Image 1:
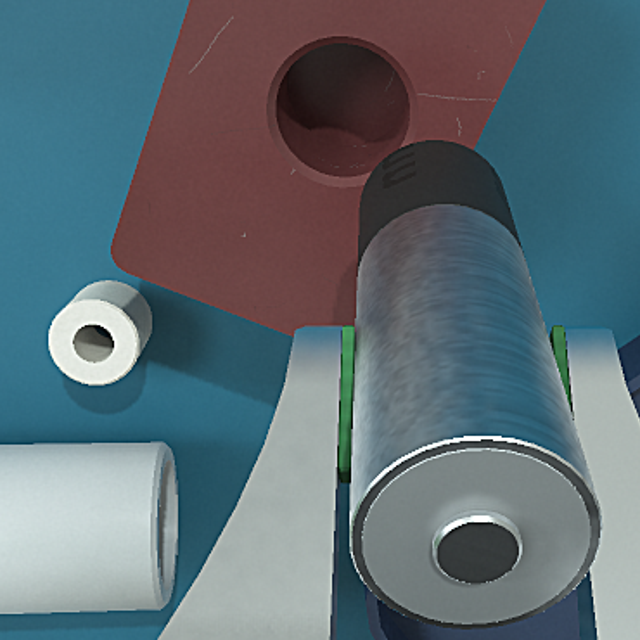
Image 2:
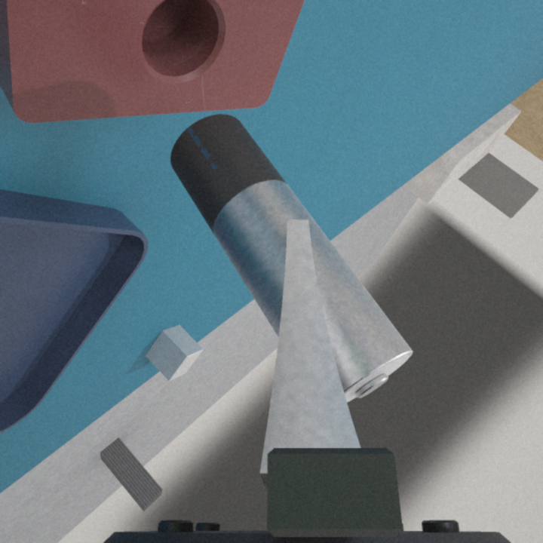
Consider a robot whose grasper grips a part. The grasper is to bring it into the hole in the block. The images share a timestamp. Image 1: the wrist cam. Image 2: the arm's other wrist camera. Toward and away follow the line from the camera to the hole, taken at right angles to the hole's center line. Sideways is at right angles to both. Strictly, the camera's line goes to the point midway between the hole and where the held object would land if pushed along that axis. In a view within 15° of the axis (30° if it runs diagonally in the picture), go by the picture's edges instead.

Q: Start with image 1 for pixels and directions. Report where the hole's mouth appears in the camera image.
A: (342, 114)

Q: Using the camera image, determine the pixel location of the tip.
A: (432, 210)

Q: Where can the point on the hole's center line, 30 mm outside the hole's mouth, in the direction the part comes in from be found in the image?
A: (330, 176)

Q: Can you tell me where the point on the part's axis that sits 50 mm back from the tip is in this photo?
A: (458, 406)

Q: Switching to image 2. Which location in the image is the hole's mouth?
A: (184, 40)

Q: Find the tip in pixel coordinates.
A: (207, 147)

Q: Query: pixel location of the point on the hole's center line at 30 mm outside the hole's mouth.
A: (246, 112)

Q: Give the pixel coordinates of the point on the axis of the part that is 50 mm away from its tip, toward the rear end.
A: (314, 302)

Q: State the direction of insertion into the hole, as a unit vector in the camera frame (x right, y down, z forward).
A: [-0.54, -0.74, 0.40]

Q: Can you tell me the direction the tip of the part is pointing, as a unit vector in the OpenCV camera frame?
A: [-0.51, -0.77, 0.39]

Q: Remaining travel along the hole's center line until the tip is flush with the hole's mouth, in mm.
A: 22.2 mm

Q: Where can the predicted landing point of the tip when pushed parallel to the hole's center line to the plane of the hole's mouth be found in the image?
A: (168, 96)

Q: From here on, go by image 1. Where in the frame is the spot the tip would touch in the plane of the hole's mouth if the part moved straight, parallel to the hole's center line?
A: (429, 161)

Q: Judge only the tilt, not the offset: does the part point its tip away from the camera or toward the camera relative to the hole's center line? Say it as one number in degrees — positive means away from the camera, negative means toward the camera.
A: -2

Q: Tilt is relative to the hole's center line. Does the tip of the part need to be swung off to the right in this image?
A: Yes.

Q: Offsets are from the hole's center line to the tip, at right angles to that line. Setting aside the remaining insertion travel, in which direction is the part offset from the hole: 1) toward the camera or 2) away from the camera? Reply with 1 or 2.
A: 2

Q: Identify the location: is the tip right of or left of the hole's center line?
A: right

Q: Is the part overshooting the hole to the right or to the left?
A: right

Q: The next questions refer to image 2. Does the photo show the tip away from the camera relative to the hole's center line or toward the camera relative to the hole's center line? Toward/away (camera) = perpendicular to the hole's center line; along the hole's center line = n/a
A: away
